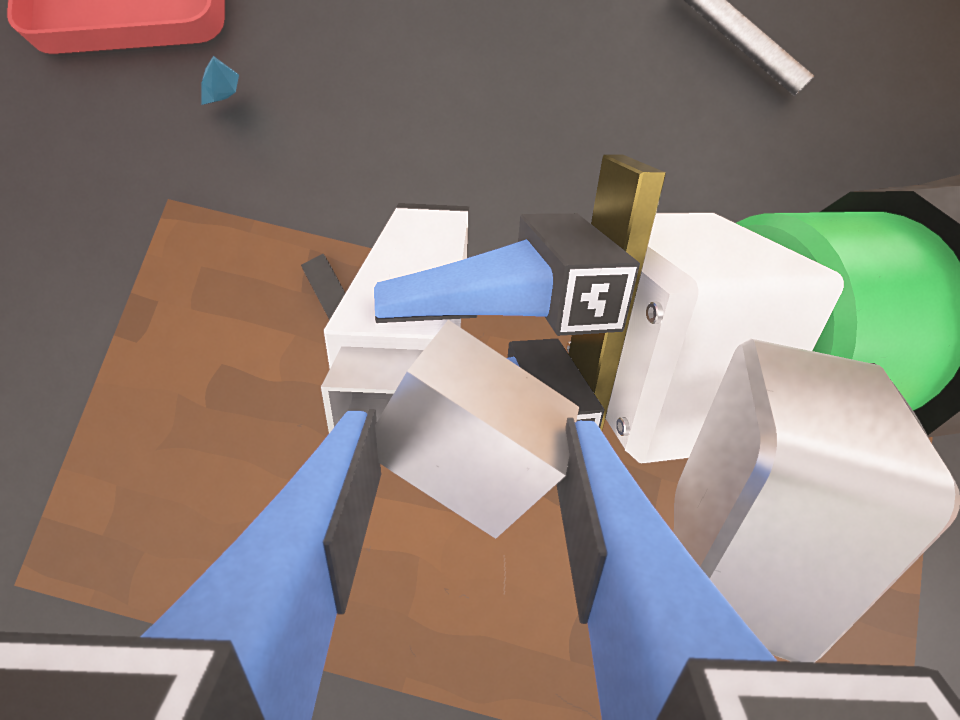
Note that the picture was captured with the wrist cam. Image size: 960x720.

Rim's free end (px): (378, 418)
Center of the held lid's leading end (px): (486, 399)
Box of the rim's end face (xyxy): [320, 386, 430, 446]
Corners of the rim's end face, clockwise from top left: (320, 386), (429, 391), (430, 446), (330, 442)
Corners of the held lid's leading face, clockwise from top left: (448, 318), (579, 405), (518, 468), (403, 392)
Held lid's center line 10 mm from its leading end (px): (468, 434)
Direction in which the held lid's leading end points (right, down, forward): [0.29, -0.50, 0.82]
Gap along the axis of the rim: 8.4 mm
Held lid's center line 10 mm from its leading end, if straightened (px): (485, 437)
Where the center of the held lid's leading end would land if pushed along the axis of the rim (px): (486, 372)

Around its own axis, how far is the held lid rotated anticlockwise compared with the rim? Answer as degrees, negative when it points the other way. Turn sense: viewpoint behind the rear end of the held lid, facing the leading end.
-26.9

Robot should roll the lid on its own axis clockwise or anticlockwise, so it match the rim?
anticlockwise

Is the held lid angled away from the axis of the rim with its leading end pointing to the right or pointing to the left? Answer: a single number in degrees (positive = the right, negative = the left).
+16.0

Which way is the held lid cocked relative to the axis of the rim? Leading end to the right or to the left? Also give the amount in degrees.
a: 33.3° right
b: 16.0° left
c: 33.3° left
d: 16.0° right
d

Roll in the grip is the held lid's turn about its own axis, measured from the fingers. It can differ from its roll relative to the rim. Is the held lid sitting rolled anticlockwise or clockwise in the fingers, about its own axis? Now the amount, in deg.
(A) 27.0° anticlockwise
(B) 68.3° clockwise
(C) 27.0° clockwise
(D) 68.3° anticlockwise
C

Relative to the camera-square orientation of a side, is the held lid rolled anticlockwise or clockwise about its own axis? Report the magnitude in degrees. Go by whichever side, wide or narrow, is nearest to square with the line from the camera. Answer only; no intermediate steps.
9.3° clockwise

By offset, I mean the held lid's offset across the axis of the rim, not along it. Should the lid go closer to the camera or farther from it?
Farther

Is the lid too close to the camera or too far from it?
Too close
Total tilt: 16.1°
